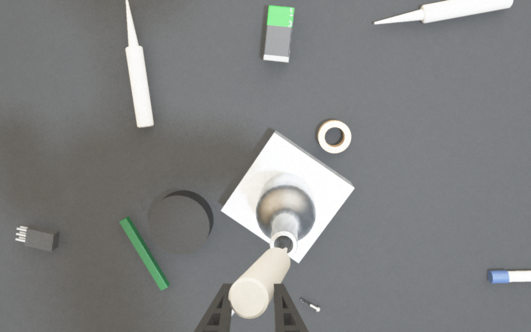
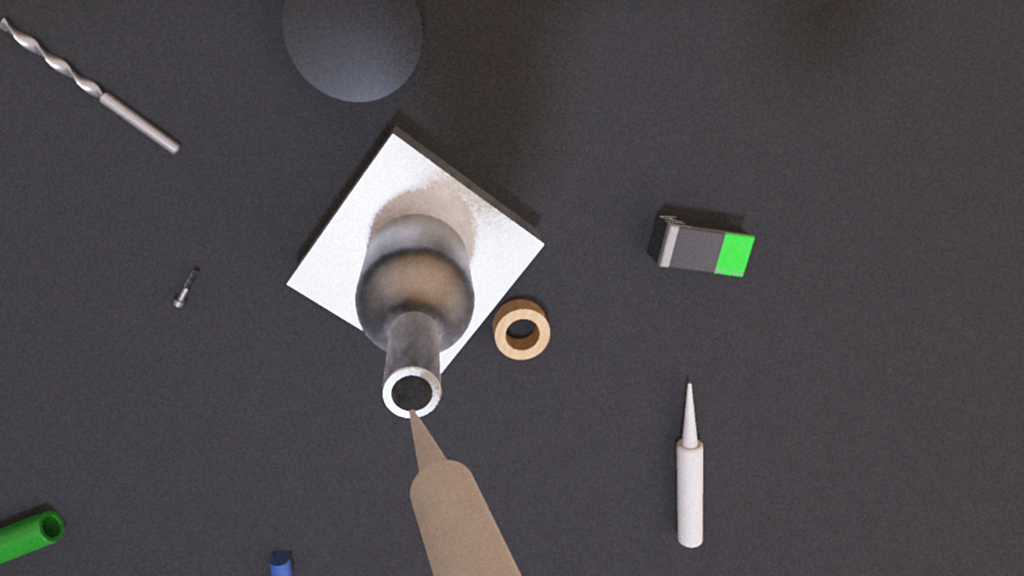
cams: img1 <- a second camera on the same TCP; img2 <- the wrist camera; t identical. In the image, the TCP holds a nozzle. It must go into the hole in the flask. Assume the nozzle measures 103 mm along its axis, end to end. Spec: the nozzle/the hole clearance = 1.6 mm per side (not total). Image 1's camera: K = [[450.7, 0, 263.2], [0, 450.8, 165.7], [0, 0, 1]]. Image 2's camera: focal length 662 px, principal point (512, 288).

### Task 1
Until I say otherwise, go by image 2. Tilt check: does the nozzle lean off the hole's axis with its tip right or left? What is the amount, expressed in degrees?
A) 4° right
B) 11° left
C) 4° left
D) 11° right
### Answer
B
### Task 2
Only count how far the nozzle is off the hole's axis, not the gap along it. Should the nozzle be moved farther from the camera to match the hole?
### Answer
No
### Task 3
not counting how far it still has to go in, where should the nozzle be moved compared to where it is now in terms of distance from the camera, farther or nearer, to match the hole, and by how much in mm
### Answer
nearer, 1.5 mm
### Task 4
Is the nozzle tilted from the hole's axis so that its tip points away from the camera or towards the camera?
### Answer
away
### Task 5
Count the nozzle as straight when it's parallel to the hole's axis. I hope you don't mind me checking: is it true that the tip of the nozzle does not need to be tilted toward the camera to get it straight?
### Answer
No
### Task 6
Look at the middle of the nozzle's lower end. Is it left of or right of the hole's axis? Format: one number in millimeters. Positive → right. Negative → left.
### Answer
0.3
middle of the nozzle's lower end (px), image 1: (286, 248)
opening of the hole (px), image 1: (283, 245)
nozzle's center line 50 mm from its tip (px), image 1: (272, 266)
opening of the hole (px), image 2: (411, 393)
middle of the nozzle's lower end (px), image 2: (412, 412)
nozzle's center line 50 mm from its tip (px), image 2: (455, 521)
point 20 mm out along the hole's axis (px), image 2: (410, 434)
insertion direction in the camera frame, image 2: [-0.12, -0.36, 0.93]
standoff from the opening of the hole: 7.1 mm
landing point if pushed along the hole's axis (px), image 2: (412, 398)
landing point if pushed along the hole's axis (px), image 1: (286, 244)
